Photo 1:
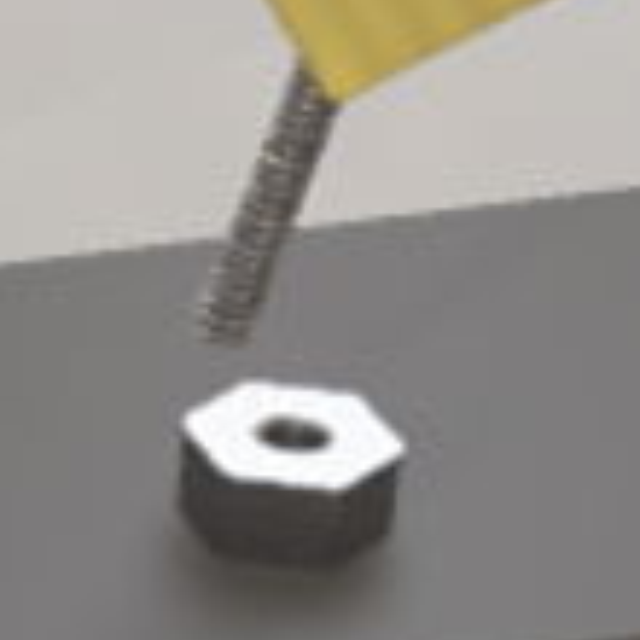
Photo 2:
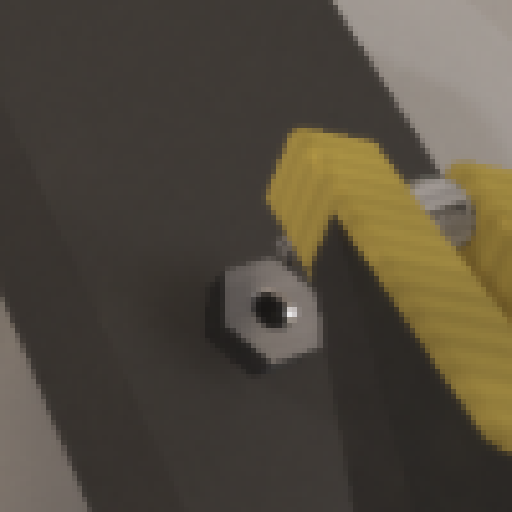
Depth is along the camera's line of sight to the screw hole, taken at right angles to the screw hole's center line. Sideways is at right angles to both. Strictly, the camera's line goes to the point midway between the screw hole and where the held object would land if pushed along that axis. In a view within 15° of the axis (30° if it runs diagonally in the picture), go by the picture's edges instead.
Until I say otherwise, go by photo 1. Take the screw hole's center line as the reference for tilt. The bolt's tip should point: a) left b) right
b
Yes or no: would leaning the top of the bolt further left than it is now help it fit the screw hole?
yes
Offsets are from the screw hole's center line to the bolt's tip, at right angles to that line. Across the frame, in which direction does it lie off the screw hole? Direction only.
left
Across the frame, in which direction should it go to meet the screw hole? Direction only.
right
